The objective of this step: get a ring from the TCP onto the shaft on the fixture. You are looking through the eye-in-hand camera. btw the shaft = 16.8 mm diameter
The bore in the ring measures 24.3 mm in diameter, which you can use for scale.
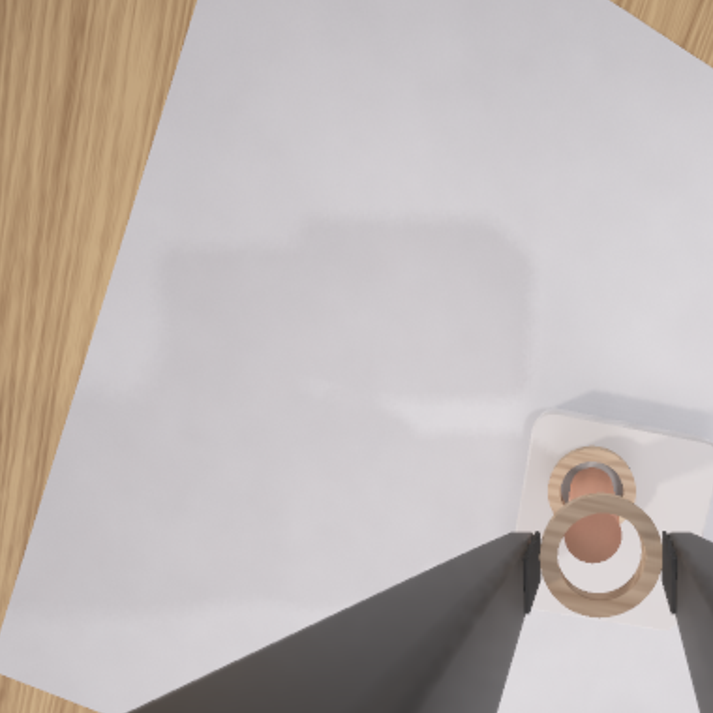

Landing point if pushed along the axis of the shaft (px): (599, 547)
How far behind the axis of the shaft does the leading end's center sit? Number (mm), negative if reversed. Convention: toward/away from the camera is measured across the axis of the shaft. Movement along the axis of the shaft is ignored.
3.6
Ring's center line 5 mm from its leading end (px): (601, 555)
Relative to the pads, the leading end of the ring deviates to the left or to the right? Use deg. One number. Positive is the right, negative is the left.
-7
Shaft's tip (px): (593, 536)
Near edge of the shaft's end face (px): (591, 508)
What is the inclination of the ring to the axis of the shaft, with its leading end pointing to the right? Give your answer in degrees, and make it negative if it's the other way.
-5
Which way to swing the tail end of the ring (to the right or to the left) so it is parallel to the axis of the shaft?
Left
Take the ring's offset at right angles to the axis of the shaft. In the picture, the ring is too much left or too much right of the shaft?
Too much right
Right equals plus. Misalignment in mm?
1.7 mm
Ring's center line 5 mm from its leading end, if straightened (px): (599, 557)
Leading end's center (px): (599, 551)
